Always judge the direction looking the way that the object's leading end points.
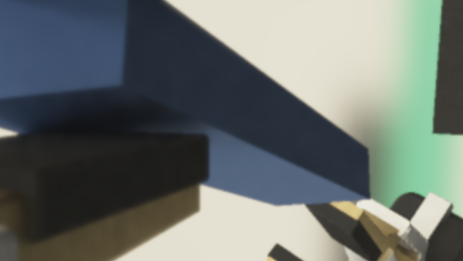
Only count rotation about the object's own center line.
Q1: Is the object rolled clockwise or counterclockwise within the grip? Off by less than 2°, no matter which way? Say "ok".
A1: counterclockwise
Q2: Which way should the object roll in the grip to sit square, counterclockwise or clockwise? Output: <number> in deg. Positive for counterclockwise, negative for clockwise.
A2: -6
